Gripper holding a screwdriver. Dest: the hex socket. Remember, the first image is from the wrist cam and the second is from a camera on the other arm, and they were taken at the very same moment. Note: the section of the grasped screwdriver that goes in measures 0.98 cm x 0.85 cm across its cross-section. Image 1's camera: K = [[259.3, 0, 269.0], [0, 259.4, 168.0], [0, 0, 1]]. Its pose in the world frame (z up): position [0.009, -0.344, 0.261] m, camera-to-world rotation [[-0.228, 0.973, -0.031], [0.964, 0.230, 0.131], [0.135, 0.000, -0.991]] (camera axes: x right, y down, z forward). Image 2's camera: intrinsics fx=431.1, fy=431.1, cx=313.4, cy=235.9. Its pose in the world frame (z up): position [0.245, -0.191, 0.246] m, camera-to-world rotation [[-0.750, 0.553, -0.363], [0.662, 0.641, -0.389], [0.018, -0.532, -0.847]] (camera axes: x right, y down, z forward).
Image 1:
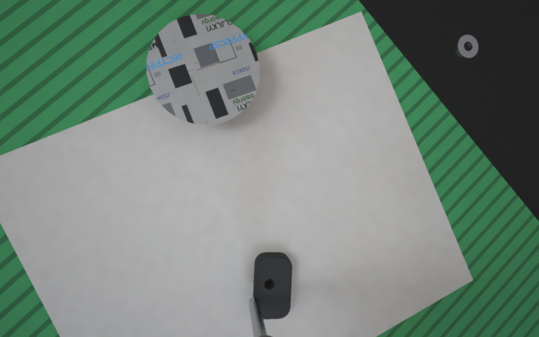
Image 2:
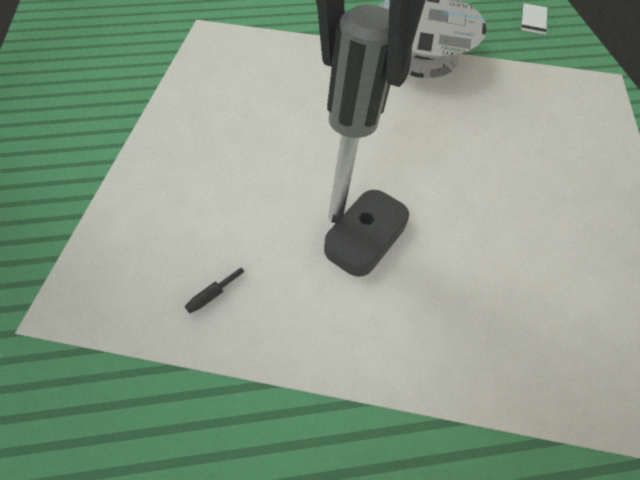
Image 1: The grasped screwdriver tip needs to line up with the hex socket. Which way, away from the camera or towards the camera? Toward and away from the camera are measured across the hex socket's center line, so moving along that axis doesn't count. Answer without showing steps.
Towards

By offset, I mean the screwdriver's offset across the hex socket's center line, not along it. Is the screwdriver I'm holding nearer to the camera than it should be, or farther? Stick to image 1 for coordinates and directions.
It's farther than it should be.

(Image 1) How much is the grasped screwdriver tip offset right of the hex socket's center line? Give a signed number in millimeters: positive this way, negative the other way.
-18.2

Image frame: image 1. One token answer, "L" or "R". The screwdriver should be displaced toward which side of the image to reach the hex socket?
R

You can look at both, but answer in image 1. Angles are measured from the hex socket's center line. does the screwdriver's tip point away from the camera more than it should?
yes

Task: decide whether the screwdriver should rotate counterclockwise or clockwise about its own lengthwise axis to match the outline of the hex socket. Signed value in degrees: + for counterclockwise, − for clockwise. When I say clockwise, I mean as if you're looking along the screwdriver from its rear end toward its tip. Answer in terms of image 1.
-3

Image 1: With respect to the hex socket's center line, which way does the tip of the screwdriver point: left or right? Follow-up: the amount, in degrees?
2° left

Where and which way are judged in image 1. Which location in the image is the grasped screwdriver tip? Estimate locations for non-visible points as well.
(253, 301)

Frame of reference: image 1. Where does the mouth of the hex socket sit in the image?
(269, 284)

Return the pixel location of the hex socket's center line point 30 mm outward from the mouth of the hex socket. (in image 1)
(274, 300)

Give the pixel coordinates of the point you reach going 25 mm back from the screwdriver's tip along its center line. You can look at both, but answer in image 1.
(256, 314)

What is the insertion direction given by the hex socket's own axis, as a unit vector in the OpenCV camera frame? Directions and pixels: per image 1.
[-0.13, 0.00, 0.99]

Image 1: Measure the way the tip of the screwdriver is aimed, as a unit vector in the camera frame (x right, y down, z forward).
[-0.15, 0.07, 0.99]

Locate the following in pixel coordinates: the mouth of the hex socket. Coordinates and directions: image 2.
(366, 218)

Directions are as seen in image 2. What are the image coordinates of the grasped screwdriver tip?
(335, 218)

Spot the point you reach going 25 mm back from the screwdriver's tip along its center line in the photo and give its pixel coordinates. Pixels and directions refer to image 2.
(339, 193)

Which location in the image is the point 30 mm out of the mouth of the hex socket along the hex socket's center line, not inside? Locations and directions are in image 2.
(372, 189)

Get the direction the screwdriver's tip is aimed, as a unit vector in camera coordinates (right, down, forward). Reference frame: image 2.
[-0.07, 0.58, 0.81]

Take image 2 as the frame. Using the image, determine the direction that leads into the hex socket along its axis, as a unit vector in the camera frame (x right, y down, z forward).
[-0.02, 0.53, 0.85]

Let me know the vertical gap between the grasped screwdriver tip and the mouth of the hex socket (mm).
2.8

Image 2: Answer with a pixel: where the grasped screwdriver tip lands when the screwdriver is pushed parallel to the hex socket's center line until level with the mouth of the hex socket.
(335, 221)

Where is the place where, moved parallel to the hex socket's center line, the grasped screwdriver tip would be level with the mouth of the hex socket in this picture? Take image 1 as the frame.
(253, 300)

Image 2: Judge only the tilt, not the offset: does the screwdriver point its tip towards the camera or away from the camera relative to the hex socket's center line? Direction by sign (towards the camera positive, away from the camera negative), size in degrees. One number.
4

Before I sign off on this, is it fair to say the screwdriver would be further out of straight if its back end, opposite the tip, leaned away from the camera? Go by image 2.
Yes

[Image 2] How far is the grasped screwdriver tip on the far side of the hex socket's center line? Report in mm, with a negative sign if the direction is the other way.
-6.1
